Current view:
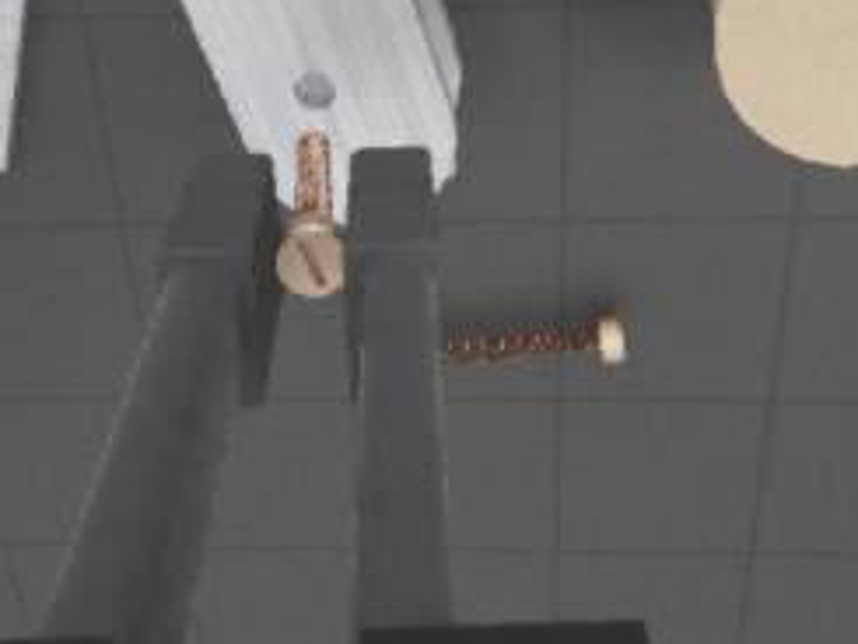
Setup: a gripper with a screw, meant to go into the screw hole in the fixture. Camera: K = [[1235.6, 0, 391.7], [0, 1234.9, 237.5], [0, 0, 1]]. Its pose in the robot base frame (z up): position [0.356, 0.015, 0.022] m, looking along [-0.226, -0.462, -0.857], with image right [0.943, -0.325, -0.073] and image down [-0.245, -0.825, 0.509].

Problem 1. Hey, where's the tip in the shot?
(313, 145)
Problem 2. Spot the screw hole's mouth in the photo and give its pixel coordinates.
(314, 91)
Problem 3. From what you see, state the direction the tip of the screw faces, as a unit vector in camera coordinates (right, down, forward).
[-0.05, -0.43, 0.90]
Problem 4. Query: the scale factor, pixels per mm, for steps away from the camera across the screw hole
6.0
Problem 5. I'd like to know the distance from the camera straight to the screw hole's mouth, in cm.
18.7 cm
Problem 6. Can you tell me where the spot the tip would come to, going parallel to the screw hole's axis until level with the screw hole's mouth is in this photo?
(323, 109)
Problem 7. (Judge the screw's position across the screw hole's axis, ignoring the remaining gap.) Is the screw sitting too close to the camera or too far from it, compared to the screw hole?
Too far
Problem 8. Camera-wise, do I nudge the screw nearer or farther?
nearer
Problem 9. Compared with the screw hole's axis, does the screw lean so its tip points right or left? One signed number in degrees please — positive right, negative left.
-6
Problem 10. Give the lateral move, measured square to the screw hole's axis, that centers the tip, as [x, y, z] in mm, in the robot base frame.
[-0.3, 3.2, 0.0]
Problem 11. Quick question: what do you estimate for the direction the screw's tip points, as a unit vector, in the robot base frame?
[-0.15, -0.04, -0.99]
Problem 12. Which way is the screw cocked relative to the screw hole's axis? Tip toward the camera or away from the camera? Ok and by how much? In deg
Away, 7°
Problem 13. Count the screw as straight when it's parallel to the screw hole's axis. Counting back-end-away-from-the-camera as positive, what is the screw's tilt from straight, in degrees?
-7 degrees
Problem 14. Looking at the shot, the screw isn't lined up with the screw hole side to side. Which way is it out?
Right
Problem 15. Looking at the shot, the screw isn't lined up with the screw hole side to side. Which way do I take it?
Left
